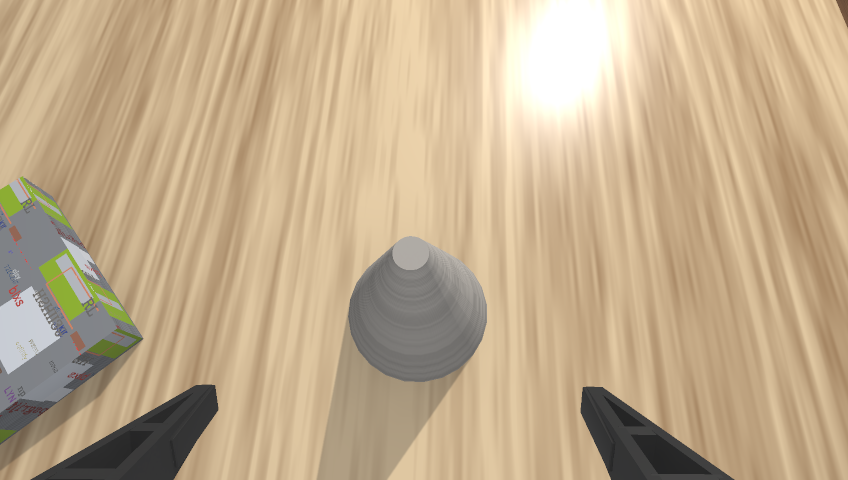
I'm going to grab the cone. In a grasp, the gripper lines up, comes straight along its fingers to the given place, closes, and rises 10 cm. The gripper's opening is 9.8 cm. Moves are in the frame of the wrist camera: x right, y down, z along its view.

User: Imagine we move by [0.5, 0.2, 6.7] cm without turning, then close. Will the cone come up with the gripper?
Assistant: No.
